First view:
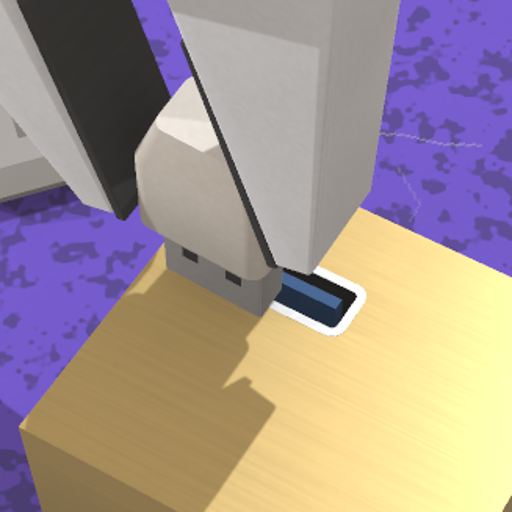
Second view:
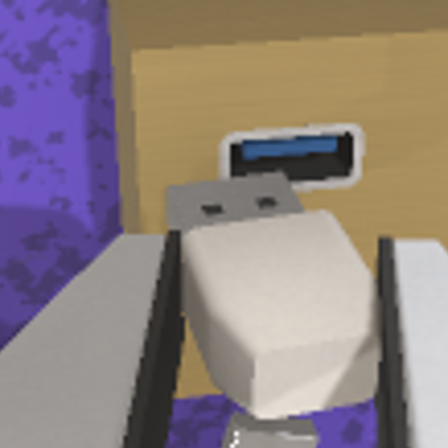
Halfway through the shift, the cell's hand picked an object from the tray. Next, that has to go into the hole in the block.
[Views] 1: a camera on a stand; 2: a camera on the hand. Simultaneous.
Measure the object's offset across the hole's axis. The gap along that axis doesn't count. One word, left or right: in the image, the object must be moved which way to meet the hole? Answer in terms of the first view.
right
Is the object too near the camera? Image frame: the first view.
No
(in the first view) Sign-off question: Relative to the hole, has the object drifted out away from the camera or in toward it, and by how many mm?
Out away from the camera, 1.6 mm
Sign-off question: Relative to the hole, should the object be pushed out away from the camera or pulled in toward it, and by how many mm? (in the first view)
In toward the camera, 1.6 mm
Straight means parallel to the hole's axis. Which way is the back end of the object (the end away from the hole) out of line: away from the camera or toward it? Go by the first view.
Toward it
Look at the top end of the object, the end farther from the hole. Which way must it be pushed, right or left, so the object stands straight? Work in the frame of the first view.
Left
